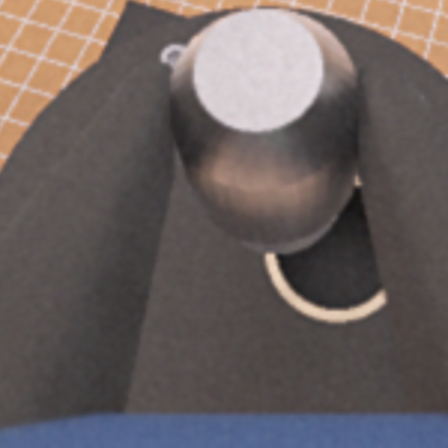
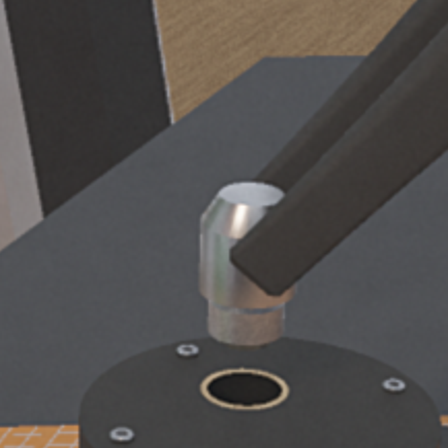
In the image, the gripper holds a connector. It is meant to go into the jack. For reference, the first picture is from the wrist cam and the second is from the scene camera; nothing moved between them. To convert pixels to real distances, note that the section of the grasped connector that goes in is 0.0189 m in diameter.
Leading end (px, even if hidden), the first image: [279, 193]
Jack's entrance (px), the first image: [336, 243]
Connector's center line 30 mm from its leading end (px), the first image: [263, 102]
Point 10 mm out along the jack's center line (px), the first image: [334, 221]
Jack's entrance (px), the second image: [244, 389]
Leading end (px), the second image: [245, 339]
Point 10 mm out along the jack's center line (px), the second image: [247, 354]
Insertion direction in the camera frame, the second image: [-0.12, 0.92, 0.36]
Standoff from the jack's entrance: 18.2 mm
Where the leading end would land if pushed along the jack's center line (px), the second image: [241, 402]
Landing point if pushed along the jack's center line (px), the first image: [286, 235]
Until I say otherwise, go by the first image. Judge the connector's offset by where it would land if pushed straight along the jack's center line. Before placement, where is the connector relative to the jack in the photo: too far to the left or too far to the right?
It's too far to the left.
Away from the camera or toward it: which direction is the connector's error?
Away from the camera.
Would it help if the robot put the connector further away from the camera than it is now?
No
